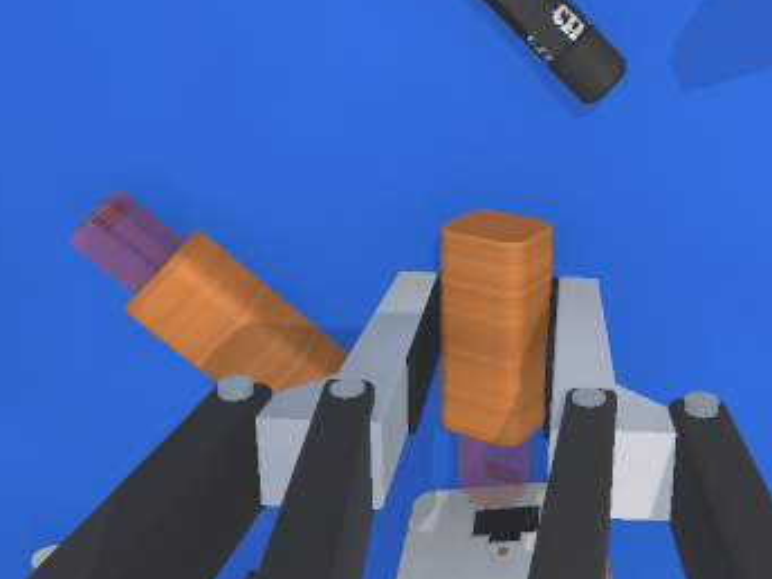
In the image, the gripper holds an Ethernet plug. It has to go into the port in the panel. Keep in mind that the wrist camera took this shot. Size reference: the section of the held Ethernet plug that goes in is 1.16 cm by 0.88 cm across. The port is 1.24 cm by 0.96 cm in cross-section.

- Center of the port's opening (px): (506, 520)
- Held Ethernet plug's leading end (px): (494, 492)
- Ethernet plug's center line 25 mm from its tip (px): (495, 374)
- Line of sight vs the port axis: 51°
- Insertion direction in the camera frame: [0.11, 0.91, 0.39]
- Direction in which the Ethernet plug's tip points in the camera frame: [-0.03, 0.95, 0.31]
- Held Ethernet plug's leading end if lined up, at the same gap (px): (504, 505)
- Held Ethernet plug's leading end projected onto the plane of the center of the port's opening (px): (496, 506)

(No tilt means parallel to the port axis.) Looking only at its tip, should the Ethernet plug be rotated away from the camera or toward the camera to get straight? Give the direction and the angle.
Away from the camera, 4°

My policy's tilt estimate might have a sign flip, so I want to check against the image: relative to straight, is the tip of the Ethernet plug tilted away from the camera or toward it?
The tip is tilted toward the camera.

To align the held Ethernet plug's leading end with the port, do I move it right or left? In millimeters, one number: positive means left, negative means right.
-1.5

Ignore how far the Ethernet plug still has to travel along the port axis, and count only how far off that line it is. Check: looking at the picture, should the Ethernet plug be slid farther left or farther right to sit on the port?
Farther right

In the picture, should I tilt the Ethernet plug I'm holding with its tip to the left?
No

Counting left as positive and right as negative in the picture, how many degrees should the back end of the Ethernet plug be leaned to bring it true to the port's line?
9°

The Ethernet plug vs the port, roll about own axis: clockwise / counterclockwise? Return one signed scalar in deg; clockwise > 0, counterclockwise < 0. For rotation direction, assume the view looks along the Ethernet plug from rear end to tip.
26

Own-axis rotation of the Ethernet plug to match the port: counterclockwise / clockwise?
Counterclockwise

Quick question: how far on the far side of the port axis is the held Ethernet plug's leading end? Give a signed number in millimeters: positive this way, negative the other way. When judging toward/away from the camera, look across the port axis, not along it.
4.6

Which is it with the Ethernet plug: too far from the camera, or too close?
Too far from the camera, 4.6 mm.
